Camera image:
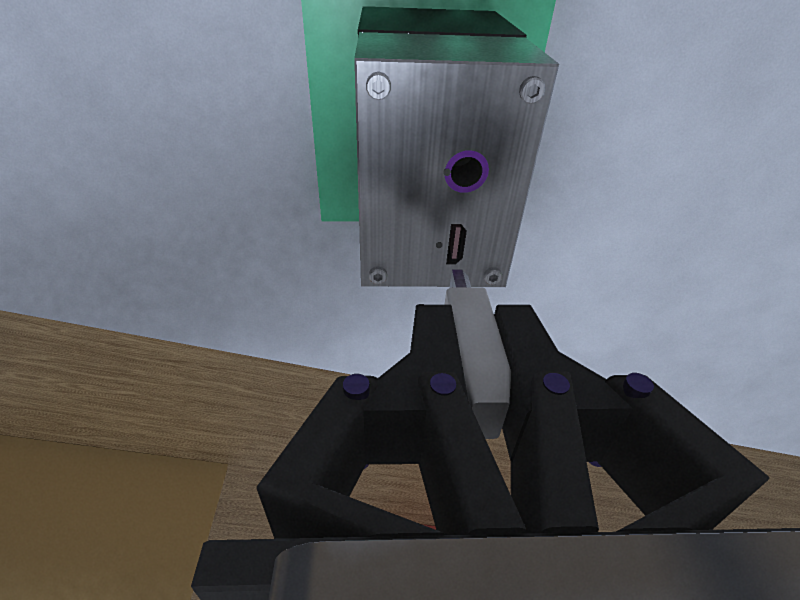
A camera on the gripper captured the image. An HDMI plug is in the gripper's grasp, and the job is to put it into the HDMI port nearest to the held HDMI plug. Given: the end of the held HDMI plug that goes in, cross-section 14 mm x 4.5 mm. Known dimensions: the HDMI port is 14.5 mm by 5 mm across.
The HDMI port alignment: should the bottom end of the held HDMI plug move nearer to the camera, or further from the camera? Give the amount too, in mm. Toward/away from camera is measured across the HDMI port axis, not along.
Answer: nearer, 0.2 mm

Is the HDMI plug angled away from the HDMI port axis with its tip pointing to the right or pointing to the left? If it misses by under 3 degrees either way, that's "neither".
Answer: neither
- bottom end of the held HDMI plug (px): (457, 290)
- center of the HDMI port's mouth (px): (456, 244)
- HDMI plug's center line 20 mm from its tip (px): (469, 343)
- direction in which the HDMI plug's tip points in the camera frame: [-0.04, -0.65, 0.76]
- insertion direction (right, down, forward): [-0.03, -0.65, 0.76]
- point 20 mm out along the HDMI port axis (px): (466, 286)
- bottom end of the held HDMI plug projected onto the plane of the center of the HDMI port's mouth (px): (448, 247)
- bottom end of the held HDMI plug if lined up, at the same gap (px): (466, 287)
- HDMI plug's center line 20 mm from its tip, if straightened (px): (468, 343)
